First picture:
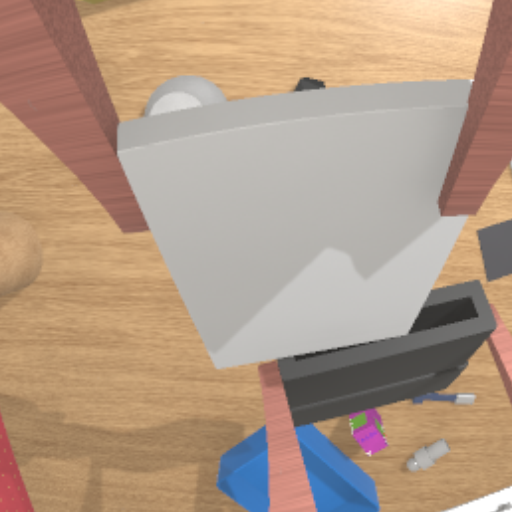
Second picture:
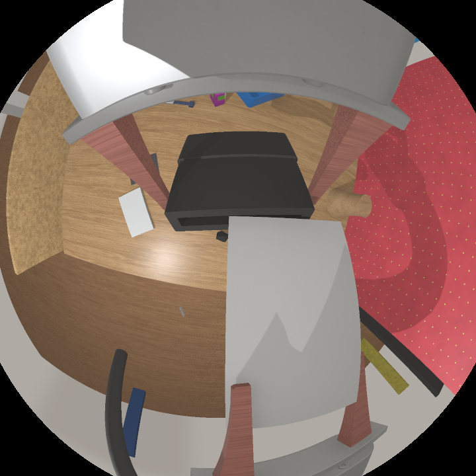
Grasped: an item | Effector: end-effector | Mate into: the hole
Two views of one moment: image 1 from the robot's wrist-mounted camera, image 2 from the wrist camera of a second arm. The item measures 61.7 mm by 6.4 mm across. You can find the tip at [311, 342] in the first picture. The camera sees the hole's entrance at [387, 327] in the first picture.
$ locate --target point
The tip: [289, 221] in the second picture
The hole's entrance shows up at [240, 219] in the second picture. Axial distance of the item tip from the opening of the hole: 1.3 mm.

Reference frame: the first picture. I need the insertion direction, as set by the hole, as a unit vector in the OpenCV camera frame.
[0.04, 0.38, 0.93]

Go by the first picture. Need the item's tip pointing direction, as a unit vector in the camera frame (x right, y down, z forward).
[0.01, 0.39, 0.92]

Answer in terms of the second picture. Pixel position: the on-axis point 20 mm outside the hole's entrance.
[241, 257]

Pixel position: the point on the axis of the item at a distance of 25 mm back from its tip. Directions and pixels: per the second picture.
[295, 268]

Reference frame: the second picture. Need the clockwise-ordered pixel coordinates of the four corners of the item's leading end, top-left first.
[229, 215], [340, 221], [335, 227], [229, 222]

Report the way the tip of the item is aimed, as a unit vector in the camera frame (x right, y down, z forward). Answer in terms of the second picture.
[0.01, -0.89, 0.45]

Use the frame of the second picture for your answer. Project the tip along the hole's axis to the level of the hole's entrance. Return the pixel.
[288, 219]

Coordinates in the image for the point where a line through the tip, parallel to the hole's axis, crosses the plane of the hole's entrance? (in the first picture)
[311, 344]

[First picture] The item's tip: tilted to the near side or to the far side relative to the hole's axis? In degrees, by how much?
Near side, 1°

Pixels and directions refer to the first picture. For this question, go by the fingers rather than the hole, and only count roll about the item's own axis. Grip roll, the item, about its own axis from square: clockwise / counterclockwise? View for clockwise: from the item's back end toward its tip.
Counterclockwise

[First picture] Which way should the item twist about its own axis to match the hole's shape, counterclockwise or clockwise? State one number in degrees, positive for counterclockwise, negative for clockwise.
2

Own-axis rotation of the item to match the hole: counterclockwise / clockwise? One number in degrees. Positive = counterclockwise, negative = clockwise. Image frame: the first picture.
2

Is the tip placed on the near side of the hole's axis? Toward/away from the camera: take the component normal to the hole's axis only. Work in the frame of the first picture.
Yes

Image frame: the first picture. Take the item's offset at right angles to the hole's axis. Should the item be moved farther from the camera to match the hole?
Yes

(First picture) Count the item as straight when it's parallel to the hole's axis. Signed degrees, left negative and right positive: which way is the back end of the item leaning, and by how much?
+2°

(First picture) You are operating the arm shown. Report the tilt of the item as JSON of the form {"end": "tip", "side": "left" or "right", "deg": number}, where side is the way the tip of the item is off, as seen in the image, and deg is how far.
{"end": "tip", "side": "left", "deg": 2}

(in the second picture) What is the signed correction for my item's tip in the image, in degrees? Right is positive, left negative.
-2°
